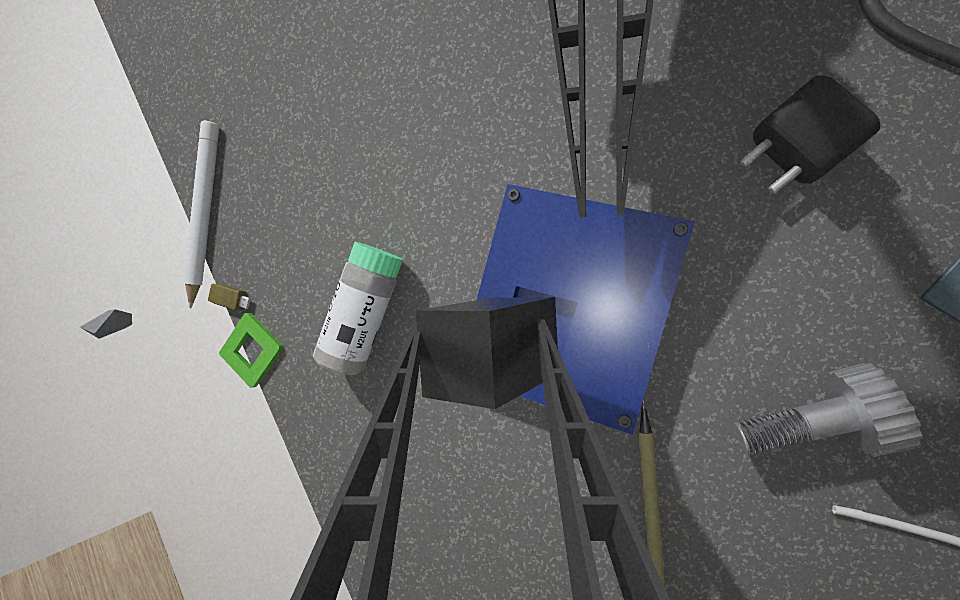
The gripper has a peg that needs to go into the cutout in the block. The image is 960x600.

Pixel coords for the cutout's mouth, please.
(537, 324)

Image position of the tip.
(523, 334)

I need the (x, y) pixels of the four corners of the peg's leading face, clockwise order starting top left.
(490, 297), (555, 296), (559, 373), (494, 367)

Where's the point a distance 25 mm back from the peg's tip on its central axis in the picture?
(492, 344)

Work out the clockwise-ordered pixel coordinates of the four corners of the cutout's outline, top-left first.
(516, 285), (577, 302), (560, 364), (499, 345)

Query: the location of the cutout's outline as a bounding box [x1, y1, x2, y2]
[499, 285, 577, 364]

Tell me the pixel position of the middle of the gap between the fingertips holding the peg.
(479, 326)

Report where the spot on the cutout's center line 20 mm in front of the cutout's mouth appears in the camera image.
(531, 325)

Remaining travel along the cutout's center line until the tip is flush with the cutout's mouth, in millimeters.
Hard to tell when looking along the axis: probably 30 to 55 mm. A side view would help.

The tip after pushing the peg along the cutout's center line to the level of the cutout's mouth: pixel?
(538, 329)

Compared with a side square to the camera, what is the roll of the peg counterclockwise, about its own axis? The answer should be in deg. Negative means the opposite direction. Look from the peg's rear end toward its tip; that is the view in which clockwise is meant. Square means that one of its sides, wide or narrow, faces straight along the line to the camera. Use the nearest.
-17.9

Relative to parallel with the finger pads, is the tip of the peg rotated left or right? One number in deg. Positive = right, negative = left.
35.1

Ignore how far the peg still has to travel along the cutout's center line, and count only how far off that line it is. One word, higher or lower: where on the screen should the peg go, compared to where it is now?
higher

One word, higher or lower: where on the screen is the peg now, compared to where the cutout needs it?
lower

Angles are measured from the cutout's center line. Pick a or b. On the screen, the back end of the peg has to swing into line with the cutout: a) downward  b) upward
b

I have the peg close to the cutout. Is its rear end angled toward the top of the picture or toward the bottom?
Bottom

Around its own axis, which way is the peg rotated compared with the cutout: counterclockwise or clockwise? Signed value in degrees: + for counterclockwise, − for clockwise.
16.5

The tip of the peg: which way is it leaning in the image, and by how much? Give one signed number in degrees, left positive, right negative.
-18.8°

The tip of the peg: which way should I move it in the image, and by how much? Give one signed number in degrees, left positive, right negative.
18.8°
